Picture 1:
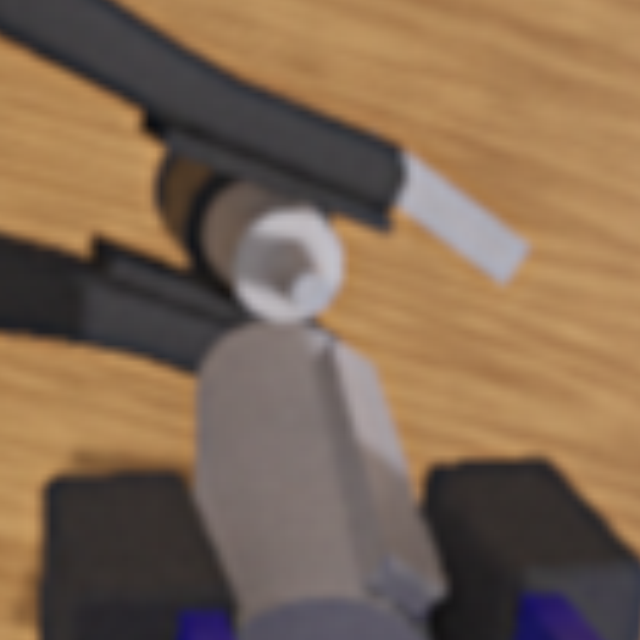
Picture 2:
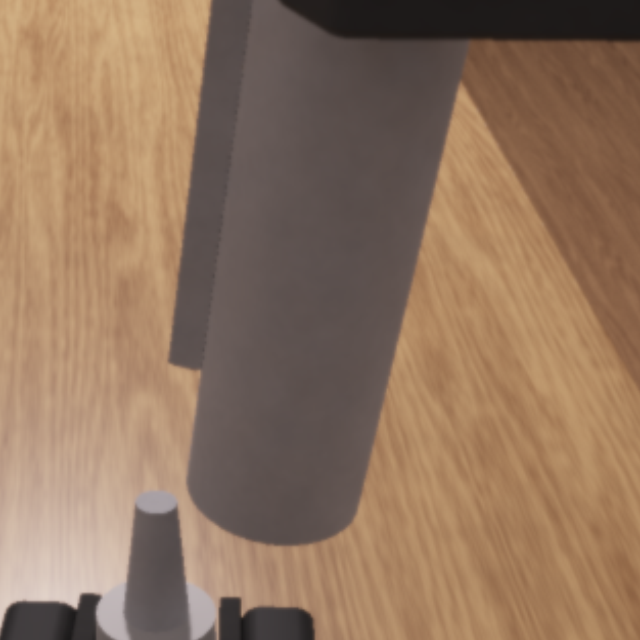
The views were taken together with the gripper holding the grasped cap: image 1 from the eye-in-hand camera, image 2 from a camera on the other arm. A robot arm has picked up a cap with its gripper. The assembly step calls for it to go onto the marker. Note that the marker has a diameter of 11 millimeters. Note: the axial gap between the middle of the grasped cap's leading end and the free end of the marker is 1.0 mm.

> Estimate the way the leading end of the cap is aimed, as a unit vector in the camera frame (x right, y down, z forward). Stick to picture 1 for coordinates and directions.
[0.16, -0.24, 0.96]
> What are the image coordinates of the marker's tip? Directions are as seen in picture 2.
(156, 501)
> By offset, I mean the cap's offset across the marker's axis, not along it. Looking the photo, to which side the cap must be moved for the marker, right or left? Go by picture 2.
Left
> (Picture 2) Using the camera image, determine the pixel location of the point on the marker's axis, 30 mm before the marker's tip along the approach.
(156, 124)
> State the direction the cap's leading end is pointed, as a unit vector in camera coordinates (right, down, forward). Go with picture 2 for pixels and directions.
[-0.16, 0.73, 0.66]
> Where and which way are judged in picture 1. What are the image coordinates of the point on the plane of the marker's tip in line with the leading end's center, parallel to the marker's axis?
(274, 393)
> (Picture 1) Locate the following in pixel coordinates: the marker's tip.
(312, 293)
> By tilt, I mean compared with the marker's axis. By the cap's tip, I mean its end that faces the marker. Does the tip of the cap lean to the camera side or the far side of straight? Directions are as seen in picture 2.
It leans to the far side, by 5°.
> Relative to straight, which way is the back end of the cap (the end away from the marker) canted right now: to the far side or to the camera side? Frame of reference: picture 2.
Camera side
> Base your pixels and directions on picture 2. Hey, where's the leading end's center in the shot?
(272, 491)
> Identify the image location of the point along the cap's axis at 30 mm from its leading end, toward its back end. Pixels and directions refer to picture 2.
(340, 133)
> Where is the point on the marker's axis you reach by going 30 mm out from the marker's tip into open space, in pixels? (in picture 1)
(398, 391)
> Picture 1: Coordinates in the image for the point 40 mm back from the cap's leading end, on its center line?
(307, 610)
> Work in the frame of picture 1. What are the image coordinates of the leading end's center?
(276, 396)
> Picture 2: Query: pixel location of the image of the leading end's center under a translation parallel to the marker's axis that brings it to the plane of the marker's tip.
(272, 502)
